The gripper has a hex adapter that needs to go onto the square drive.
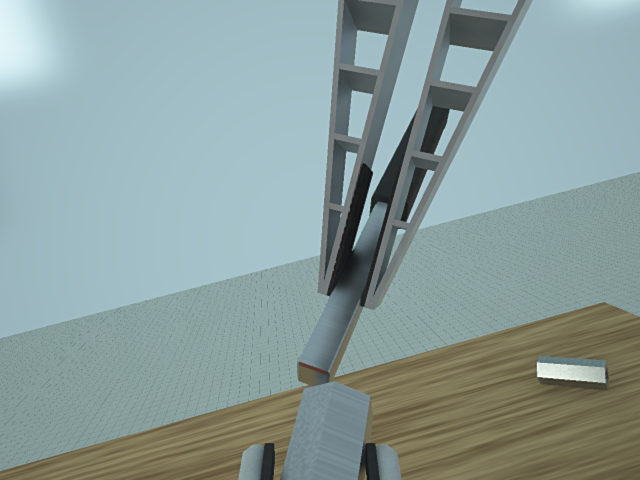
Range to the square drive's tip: 13.6 cm
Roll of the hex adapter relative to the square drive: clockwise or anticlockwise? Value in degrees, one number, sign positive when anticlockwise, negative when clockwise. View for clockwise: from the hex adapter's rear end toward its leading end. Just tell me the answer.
-20
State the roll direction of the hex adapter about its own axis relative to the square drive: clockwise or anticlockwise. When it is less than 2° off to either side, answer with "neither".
Clockwise
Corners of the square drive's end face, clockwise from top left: [298, 365], [326, 375], [325, 391], [298, 381]
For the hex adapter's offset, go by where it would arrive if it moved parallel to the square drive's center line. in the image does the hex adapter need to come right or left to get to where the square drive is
left
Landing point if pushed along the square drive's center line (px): [341, 396]
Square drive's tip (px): [312, 378]
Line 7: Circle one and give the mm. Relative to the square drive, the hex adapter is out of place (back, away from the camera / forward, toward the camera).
Back, away from the camera, 2.2 mm
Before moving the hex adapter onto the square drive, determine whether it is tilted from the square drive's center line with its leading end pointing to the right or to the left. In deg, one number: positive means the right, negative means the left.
-9
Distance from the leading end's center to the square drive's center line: 9.4 mm
